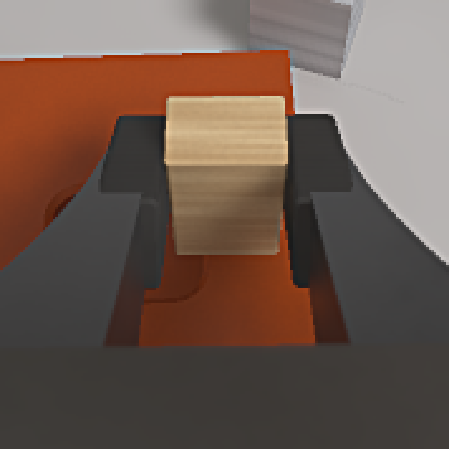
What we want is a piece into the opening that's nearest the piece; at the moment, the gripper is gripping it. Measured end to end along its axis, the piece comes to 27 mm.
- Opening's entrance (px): (126, 240)
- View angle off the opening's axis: 26.0°
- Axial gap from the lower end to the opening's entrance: 1.5 mm
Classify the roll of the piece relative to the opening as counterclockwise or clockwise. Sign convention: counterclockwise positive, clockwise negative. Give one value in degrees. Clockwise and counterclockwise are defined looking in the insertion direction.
-2.0
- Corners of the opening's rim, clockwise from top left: (53, 190), (200, 184), (203, 293), (44, 300)
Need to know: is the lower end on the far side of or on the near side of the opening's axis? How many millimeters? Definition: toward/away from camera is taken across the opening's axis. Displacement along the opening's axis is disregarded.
0.0 mm
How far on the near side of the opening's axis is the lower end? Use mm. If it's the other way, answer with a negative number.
0.0
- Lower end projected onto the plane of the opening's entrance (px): (226, 227)
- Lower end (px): (226, 223)
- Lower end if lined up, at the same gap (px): (125, 235)
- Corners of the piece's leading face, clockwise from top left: (176, 193), (276, 192), (278, 254), (174, 255)
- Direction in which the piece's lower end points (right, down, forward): [-0.01, 0.59, 0.81]
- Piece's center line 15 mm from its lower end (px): (226, 175)
